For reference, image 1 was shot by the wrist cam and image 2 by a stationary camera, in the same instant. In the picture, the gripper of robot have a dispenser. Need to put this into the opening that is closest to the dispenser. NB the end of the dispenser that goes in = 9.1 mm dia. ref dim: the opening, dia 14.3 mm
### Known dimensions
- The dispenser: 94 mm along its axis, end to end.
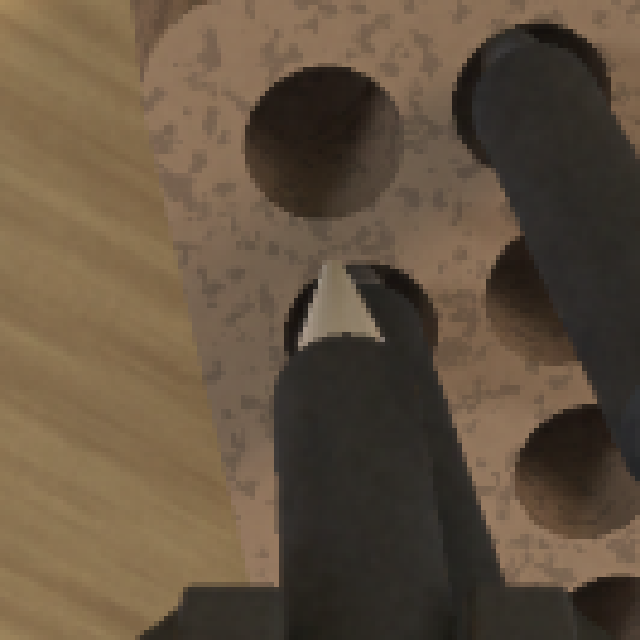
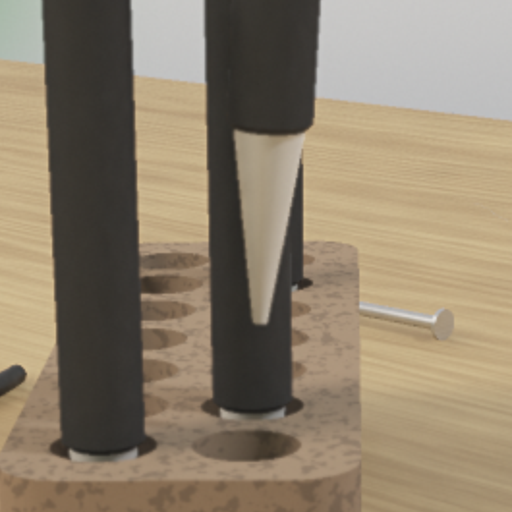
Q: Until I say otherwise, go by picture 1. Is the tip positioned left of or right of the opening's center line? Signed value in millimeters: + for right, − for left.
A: -2.2
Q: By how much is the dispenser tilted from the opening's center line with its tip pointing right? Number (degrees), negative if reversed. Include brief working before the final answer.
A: Tip at [333, 268]
50 mm back along its center line: [360, 549]
If it were straight, that would be at [407, 545]
The difference has a component of 46.3 px left
At about 14.71 px/mm, that's 46.3 / 14.71 = 3.1 mm
Its tail end leans asin(3.1 / 50) = 4° that way, so its tip points right
Final answer: 4
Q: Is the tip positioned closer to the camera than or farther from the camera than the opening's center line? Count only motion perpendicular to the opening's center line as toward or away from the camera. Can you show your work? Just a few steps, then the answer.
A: Picture 1: tip at [333, 268], opening at [324, 143]
Picture 2: tip at [259, 322], opening at [246, 445]
Let g be the gap along the axis, d the offset away from picture 1's camera, and s the offset to the right in picture 1
s ≈ -2.2 mm
In picture 1 it looks 10.2 mm out along the axis: 0.35 g + 0.94 d + 0.01 s = 10.2
In picture 2 it looks 16.1 mm out along the axis: 0.96 g + 0.29 d - 0.01 s = 16.1
Solving: g = 15.2 mm, d = 5.2 mm
Final answer: farther
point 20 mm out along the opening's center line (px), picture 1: [348, 226]
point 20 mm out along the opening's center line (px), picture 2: [243, 295]
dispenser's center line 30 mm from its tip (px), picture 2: [271, 91]
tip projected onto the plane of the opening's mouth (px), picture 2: [261, 433]
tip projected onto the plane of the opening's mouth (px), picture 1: [316, 204]
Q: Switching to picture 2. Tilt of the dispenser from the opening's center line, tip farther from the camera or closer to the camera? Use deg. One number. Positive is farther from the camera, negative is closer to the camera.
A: 1
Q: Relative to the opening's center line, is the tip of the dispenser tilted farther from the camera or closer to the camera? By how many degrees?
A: farther, 1 degree
